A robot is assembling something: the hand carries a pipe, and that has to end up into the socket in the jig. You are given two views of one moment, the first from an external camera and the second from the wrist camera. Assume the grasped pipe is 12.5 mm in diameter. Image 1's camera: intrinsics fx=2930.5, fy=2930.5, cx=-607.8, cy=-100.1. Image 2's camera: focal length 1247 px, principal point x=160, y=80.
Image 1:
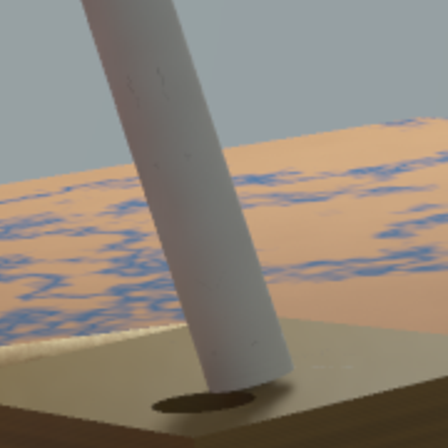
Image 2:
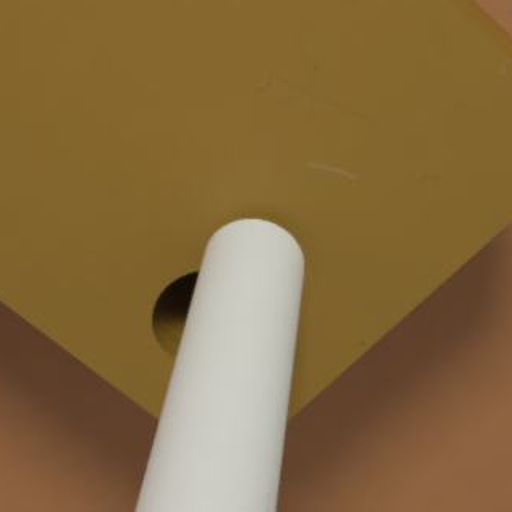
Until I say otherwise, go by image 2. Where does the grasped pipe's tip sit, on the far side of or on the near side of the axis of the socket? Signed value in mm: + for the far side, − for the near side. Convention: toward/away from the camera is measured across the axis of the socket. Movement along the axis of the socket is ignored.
-8.2
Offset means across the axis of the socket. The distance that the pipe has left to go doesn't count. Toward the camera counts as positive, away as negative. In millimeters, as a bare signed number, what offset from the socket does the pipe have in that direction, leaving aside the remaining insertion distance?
8.2
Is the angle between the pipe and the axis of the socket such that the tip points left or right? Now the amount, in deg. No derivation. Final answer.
10° right
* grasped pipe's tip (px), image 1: x=251, y=379
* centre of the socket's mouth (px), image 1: x=203, y=402
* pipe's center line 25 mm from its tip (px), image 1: x=196, y=212
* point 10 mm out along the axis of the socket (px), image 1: x=192, y=332
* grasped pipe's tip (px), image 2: x=253, y=263
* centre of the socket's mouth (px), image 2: x=208, y=320
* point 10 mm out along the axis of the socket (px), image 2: x=211, y=364
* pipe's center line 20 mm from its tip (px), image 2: x=236, y=355
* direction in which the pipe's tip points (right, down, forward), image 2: [0.17, -0.37, 0.92]
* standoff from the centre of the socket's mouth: 1.2 mm
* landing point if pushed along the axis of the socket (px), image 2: x=253, y=259
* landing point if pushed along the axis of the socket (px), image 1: x=252, y=387
